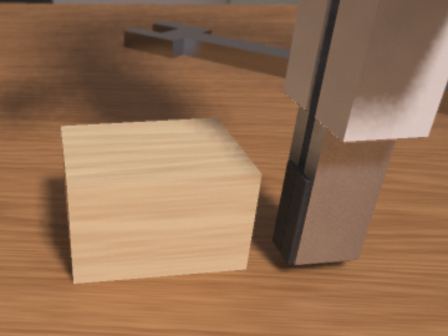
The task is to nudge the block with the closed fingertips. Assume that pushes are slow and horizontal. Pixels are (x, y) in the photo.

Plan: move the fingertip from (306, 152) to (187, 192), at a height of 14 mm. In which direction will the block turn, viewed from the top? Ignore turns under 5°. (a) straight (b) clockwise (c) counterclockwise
a

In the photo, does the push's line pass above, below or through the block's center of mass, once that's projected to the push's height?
Through it

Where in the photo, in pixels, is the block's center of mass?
(150, 195)
